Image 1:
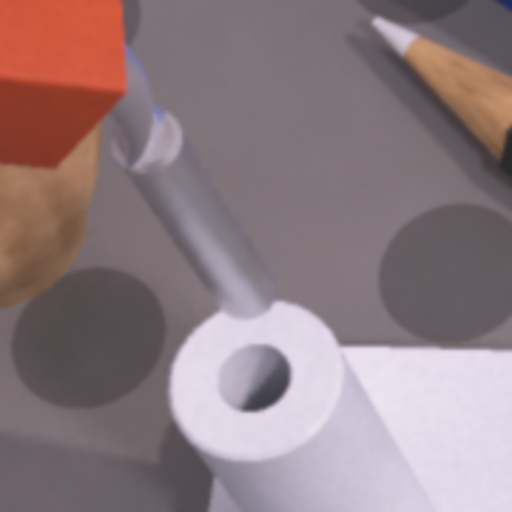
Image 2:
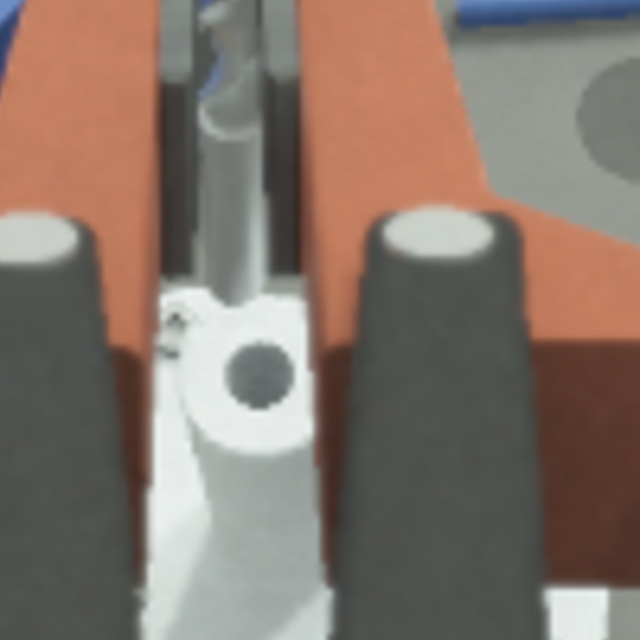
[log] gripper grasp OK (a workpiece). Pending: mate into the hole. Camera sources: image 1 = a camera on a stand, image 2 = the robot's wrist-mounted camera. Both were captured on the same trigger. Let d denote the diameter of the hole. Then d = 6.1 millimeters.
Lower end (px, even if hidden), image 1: (248,292)
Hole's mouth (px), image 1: (254,378)
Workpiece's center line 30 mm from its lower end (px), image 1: (143,135)
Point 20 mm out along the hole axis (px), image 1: (183,271)
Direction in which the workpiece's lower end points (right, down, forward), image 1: [0.01, 0.31, 0.95]
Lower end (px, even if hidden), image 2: (234,281)
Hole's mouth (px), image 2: (259,374)
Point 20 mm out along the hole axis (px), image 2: (241,281)
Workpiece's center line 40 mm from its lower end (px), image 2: (231,37)
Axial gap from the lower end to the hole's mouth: 12.9 mm
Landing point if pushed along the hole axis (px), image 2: (246,341)
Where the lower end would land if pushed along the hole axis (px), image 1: (291,360)

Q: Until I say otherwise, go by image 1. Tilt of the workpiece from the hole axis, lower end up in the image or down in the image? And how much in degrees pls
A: Up, 4°

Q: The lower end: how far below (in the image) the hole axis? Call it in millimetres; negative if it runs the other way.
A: -1.5

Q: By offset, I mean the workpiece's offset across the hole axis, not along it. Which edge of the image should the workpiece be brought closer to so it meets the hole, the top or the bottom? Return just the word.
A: bottom

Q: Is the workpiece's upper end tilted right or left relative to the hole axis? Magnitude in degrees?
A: Right, 2°

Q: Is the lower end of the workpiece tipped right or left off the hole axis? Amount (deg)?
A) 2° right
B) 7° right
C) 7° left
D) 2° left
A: D

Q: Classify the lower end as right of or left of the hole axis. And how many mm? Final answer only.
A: Right, 2.9 mm

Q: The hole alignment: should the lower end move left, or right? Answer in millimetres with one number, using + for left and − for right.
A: 2.9

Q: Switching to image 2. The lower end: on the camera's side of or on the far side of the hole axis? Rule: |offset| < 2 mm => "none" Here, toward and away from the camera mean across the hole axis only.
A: Far side

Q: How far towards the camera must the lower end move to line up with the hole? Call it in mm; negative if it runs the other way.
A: 3.2
